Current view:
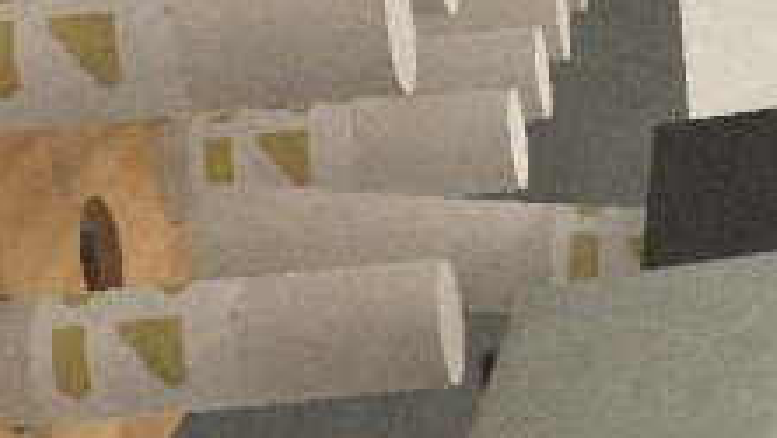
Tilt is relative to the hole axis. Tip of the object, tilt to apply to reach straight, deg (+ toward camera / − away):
-7°
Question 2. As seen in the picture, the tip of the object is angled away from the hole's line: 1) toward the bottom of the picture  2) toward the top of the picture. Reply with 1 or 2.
2
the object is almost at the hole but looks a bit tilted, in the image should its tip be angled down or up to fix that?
its tip should be angled down.
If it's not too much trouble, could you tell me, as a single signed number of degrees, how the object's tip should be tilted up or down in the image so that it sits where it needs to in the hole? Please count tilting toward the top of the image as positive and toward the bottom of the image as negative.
-9°
